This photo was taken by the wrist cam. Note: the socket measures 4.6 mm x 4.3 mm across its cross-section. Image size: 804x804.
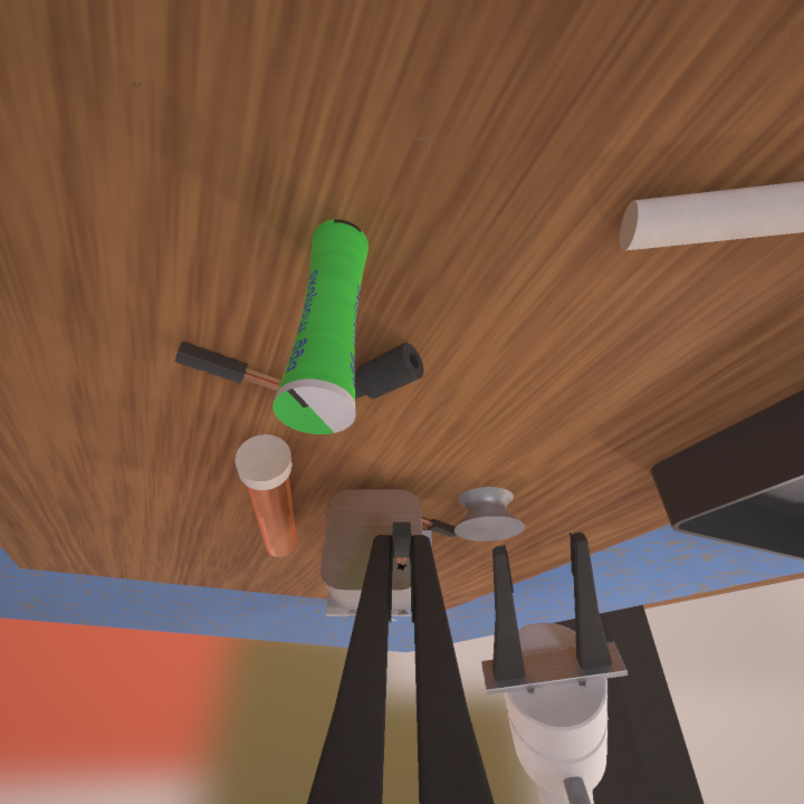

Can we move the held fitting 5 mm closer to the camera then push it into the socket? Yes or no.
No. That move goes the wrong way. Move the held fitting 5 mm farther from the camera. Then slide it straight in.
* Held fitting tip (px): (401, 560)
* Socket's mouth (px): (401, 565)
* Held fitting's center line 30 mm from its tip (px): (401, 534)
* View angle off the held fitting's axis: 16°
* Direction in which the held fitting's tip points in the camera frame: [0.00, 0.60, 0.80]
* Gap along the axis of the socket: 25 mm
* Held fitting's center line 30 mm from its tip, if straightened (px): (401, 534)
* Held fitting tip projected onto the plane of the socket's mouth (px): (401, 577)
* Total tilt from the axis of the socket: 0°
